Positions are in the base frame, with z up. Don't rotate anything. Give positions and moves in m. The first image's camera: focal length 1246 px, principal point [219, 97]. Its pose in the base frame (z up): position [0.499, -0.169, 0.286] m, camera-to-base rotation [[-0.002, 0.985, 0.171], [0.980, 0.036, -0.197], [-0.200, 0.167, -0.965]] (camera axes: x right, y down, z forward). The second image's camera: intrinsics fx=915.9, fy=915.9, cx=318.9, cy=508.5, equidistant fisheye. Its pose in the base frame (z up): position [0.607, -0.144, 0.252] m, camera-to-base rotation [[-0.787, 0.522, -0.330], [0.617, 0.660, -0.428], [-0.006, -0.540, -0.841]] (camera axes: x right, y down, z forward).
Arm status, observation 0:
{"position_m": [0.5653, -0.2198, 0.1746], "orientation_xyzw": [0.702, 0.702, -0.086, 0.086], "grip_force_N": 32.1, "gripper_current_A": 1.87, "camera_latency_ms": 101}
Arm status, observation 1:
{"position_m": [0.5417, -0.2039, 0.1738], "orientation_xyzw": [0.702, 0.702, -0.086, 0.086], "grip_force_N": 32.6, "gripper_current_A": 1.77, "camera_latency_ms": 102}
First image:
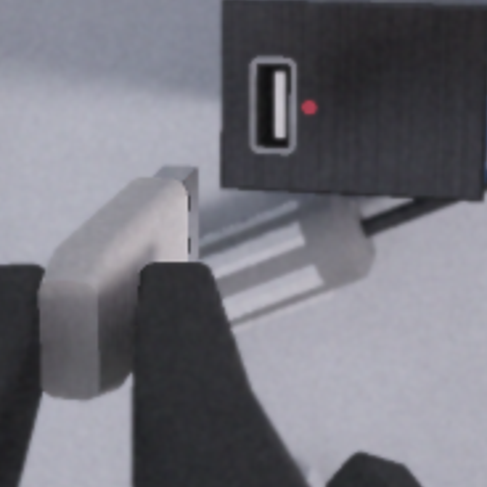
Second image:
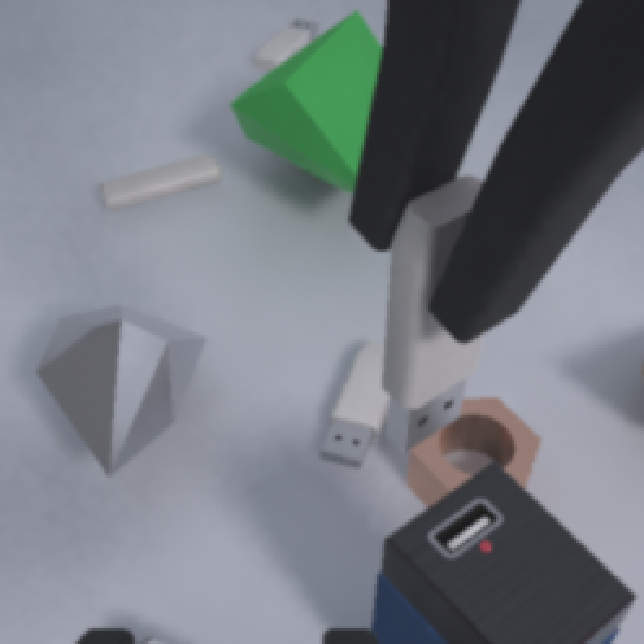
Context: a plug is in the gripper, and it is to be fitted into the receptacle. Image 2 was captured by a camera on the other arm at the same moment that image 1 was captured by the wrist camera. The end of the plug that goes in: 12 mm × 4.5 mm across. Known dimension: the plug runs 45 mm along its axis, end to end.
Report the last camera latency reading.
102 ms

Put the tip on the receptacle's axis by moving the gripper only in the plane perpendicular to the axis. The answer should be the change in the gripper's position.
[-0.0084, 0.0067, 0.0000]

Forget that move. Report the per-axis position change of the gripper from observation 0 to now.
[-0.0236, 0.0159, -0.0008]
